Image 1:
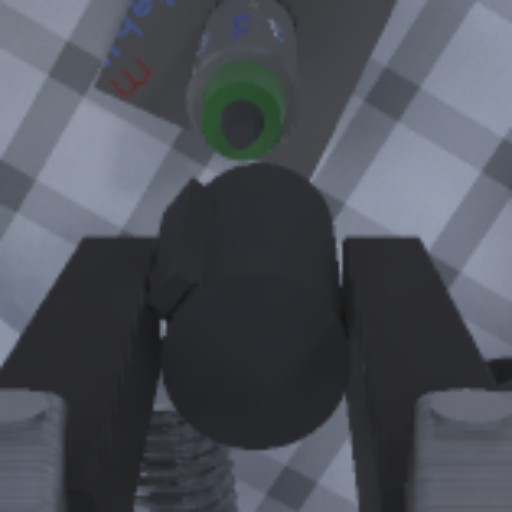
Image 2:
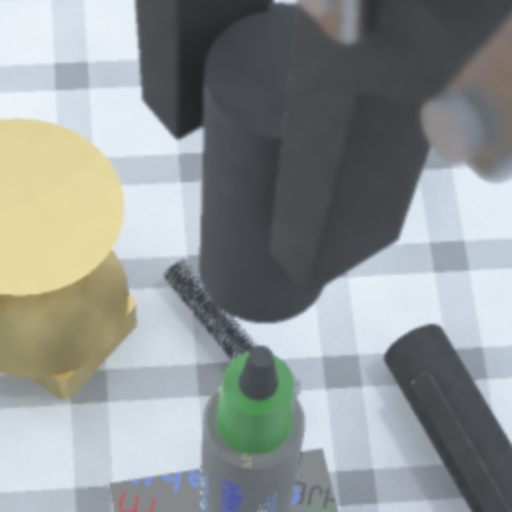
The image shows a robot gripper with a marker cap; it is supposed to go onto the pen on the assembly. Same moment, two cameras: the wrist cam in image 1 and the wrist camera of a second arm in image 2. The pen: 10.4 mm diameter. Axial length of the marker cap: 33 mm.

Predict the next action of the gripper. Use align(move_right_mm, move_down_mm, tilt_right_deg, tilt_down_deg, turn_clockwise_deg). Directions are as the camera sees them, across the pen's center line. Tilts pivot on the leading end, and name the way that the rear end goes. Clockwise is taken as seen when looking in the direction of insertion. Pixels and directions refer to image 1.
align(-2.4, -3.3, 0, 0, 0)
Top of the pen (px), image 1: (240, 135)
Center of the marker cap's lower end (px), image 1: (260, 234)
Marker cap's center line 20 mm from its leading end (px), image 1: (257, 304)
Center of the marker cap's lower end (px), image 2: (263, 269)
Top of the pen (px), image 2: (261, 356)
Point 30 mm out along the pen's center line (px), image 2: (276, 223)
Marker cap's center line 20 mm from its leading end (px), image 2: (274, 159)
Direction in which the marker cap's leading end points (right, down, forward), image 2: [-0.03, 0.39, 0.92]
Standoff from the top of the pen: 27.0 mm
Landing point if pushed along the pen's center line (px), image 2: (251, 383)
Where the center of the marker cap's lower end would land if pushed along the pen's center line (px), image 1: (262, 164)
